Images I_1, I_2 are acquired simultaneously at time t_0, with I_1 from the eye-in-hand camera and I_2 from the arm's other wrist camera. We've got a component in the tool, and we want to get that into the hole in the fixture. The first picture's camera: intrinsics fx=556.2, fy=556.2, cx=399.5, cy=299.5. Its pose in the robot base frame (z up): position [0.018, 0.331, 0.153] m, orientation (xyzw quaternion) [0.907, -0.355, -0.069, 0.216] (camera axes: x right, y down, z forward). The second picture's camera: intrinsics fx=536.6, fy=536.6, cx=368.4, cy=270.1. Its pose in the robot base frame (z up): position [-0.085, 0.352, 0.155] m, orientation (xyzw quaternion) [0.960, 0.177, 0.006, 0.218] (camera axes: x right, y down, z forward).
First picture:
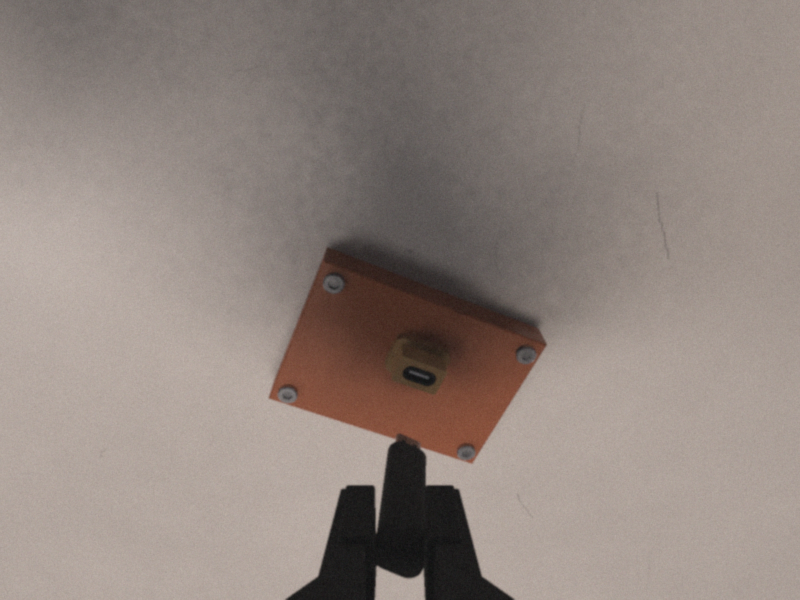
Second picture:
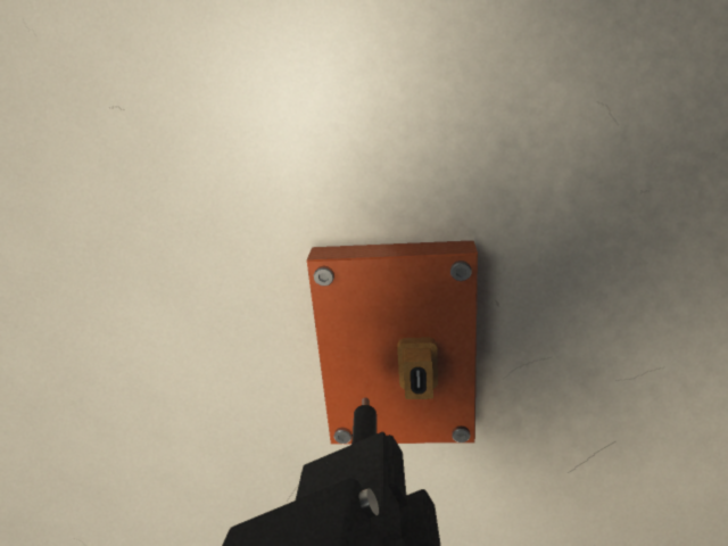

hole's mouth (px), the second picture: [418, 380]
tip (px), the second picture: [366, 408]
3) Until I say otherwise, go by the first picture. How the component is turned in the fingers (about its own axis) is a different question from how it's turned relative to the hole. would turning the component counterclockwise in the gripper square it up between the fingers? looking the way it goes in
yes
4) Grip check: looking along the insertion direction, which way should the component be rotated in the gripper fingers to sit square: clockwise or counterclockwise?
Counterclockwise
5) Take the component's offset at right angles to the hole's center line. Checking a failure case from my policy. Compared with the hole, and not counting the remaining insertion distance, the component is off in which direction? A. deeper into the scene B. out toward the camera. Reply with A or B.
A
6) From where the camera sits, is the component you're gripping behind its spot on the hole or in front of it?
Behind
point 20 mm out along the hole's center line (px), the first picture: [423, 416]
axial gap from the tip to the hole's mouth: 10 mm
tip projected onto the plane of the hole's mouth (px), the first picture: [406, 420]
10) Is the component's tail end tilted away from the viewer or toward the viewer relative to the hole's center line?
toward
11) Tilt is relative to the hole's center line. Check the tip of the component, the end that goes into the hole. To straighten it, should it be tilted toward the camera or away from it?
Toward the camera
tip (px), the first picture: [408, 440]
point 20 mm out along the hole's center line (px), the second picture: [419, 420]
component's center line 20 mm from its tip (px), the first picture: [404, 481]
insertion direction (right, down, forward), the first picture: [-0.03, -0.44, 0.90]
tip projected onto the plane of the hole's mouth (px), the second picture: [368, 389]
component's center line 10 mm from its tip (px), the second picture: [365, 426]
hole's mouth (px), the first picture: [419, 376]
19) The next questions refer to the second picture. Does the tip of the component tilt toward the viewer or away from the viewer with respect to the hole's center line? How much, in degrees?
7.3° away
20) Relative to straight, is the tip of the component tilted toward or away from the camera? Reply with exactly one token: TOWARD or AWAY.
AWAY
